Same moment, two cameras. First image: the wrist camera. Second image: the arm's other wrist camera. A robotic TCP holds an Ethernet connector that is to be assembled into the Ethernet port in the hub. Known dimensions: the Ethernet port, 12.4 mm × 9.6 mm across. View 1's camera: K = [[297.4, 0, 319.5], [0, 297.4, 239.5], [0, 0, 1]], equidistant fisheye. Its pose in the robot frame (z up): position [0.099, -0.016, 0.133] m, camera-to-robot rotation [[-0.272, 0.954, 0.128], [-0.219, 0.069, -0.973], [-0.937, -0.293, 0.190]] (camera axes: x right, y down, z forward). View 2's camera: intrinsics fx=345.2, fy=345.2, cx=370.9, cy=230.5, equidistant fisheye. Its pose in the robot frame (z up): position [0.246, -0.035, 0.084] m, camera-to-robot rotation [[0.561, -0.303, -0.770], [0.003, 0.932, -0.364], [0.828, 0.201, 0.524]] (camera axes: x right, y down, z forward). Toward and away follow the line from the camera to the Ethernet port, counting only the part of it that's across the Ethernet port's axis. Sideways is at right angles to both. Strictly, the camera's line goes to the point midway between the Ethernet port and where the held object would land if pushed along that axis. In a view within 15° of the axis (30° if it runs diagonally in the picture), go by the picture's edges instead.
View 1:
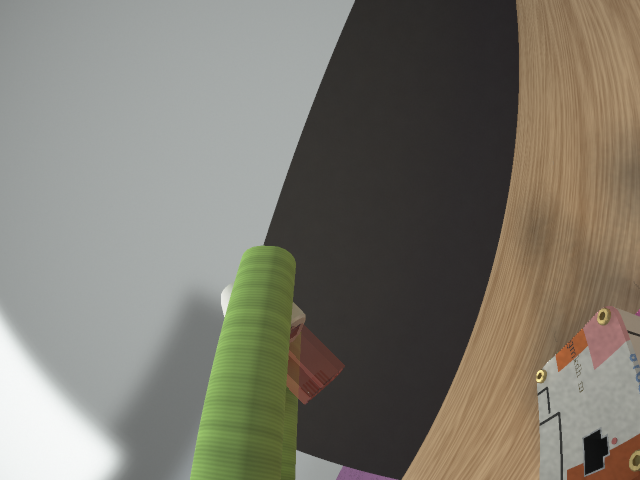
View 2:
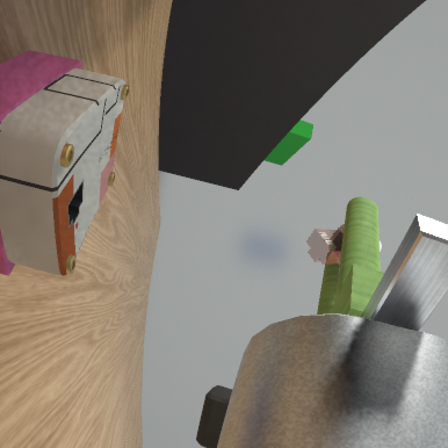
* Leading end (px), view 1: (325,386)
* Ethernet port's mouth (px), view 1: (593,452)
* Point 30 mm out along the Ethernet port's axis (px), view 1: (522,449)
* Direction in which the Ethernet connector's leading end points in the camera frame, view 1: [0.69, 0.61, -0.39]
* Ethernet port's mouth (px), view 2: (75,203)
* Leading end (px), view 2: (318,246)
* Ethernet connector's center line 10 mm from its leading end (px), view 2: (336,246)
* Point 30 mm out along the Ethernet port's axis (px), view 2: (164,223)
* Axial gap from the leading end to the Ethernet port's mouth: 83.9 mm
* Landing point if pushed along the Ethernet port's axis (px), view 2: (81,193)
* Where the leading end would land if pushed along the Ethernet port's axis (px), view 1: (592,437)
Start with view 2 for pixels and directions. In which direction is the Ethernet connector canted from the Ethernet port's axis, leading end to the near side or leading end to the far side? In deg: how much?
Near side, 24.6°
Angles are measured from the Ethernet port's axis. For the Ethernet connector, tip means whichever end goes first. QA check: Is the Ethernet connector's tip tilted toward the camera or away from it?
The tip is tilted 24.6° toward the camera.
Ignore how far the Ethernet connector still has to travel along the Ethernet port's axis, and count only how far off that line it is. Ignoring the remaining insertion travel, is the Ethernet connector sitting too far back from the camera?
Yes.
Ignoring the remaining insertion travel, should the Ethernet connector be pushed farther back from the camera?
No.
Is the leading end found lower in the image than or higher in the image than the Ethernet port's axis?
Higher
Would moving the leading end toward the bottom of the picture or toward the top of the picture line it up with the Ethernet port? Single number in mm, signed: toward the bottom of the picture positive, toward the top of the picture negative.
3.1
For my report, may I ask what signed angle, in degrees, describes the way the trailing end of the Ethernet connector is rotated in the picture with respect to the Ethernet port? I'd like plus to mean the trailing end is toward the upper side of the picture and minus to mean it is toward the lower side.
+8.3°
